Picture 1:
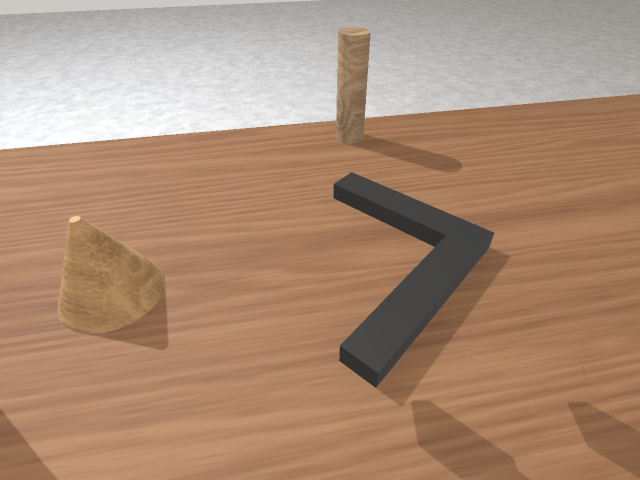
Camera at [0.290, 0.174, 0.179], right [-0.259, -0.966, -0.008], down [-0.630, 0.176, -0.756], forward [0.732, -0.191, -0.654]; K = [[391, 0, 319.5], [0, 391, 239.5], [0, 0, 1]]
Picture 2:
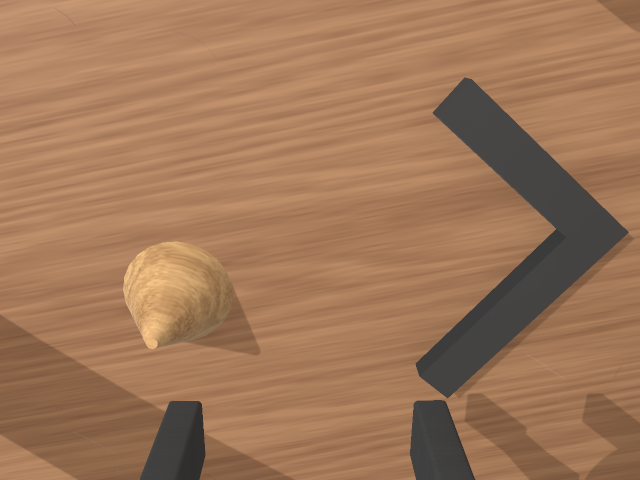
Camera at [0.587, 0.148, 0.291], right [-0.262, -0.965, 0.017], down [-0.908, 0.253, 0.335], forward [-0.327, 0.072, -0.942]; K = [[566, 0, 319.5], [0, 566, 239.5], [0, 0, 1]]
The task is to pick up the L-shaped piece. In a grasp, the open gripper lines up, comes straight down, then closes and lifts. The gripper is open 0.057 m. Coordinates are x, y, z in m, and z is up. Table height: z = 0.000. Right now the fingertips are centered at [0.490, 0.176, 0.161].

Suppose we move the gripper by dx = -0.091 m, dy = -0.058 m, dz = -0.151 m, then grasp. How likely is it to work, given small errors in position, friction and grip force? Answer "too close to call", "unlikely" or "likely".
too close to call

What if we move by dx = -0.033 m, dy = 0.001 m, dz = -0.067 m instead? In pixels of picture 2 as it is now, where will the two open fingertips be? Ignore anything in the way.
[257, 387] and [397, 387]

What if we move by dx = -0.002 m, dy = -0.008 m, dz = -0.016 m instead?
[240, 393] and [429, 393]
